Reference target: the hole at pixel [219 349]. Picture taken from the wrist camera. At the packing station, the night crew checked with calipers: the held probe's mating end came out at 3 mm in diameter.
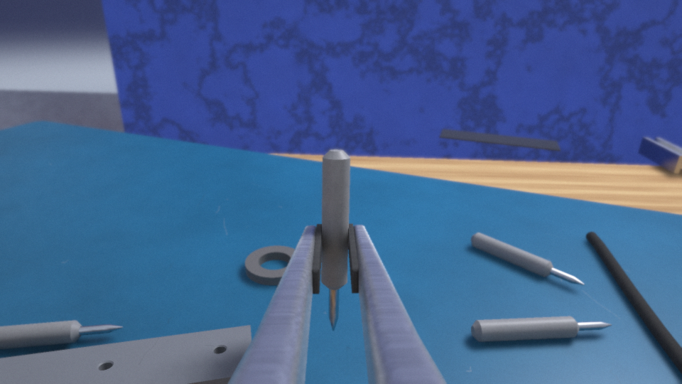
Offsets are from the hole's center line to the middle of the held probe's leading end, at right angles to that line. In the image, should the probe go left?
Yes

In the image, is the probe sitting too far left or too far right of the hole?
Right

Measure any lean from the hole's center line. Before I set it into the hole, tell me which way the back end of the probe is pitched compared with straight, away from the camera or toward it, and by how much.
Away from the camera by 2°

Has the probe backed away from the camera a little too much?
Yes

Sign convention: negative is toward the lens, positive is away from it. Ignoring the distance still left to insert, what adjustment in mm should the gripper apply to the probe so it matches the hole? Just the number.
-1.5

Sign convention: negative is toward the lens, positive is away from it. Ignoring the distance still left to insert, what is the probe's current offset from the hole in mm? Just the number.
1.5

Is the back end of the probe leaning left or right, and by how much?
Right, 2°

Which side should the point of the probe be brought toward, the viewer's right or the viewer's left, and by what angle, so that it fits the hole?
The viewer's right, 2°

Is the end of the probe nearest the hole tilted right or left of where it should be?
left
